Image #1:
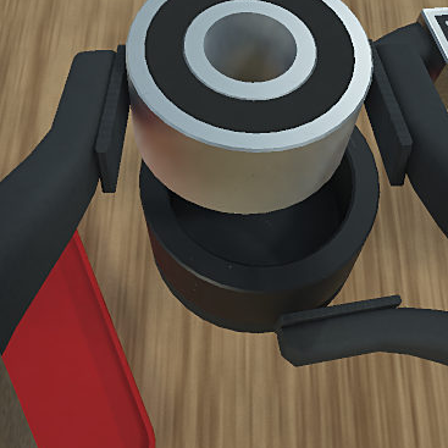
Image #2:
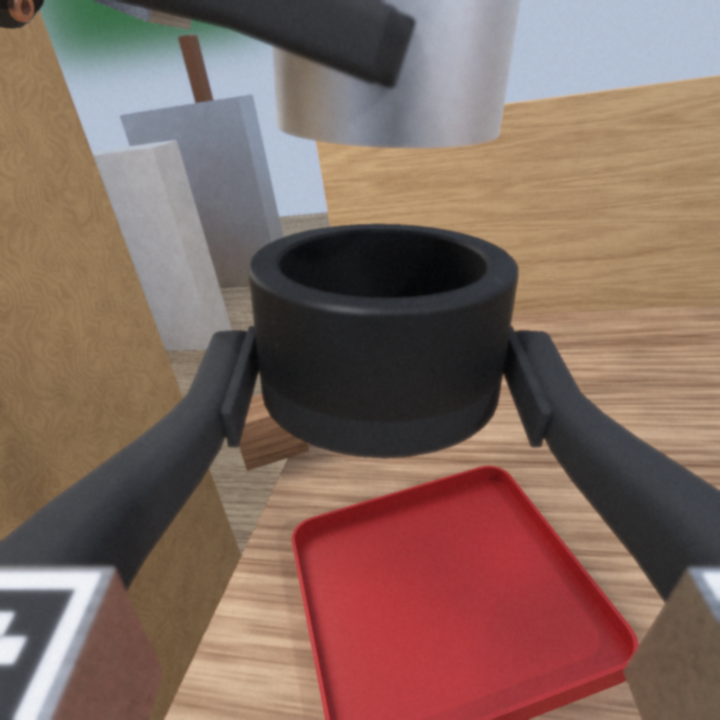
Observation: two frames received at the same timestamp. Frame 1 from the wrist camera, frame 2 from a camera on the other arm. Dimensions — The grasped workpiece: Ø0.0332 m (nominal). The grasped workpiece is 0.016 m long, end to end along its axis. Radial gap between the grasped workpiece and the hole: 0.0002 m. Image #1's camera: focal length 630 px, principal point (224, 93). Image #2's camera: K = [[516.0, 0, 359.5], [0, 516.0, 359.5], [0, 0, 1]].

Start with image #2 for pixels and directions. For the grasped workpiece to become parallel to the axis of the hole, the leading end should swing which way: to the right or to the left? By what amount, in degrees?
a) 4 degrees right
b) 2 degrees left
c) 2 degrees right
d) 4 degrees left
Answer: c
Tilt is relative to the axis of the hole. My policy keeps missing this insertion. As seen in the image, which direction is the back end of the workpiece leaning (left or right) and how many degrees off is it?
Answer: Right, 2 degrees
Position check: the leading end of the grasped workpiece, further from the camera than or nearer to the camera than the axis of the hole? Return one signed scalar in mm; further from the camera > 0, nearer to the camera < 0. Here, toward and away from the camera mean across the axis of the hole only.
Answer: 3.9
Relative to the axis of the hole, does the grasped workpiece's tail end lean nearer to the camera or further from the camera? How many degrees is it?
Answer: 3 degrees nearer
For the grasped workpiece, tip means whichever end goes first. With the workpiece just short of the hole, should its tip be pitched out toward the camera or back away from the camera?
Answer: Out toward the camera
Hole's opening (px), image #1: (259, 173)
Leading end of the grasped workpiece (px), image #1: (240, 116)
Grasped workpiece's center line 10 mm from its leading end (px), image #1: (246, 75)
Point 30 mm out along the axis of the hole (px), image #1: (270, 72)
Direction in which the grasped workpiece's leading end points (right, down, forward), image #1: [-0.06, 0.61, 0.79]
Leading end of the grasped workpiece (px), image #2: (387, 127)
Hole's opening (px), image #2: (382, 257)
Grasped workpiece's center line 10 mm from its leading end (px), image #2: (391, 49)
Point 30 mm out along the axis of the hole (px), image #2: (387, 40)
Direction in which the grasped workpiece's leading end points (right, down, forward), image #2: [-0.03, 0.84, 0.54]
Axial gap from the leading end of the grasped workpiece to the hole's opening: 19.0 mm
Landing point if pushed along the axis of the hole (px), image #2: (384, 250)
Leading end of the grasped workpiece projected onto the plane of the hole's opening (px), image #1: (237, 174)
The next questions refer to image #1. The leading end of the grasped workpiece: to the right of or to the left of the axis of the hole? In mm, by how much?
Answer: 3.8 mm left
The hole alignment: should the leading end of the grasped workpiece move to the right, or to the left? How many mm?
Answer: 3.8 mm right
